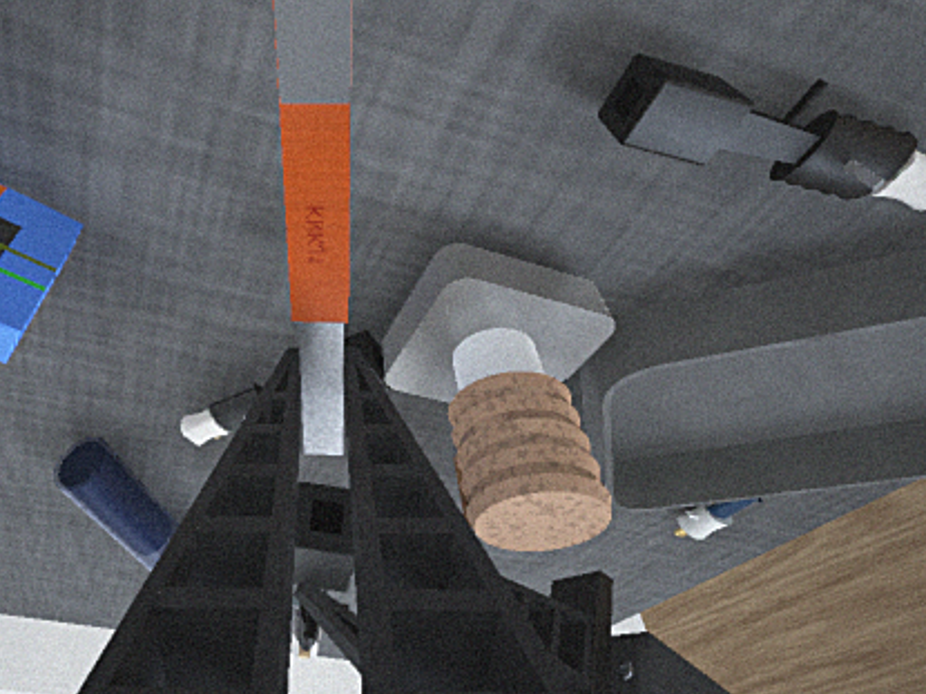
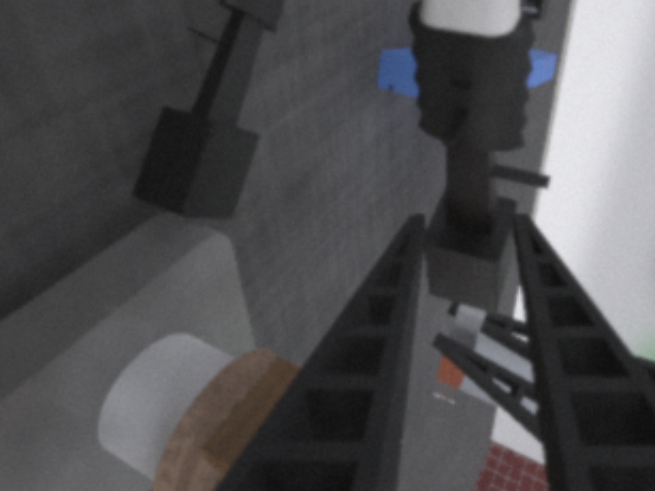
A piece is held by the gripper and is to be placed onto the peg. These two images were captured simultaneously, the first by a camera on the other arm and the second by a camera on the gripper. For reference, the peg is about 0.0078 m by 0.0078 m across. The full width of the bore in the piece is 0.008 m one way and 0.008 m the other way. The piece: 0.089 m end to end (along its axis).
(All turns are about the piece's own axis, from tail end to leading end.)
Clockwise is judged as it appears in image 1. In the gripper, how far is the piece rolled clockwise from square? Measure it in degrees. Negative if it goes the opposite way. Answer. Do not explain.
-18
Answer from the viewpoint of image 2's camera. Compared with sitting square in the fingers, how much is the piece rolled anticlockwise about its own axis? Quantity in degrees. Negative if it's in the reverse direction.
-18
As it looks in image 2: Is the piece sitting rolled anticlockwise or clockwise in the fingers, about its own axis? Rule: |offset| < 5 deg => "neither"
Clockwise
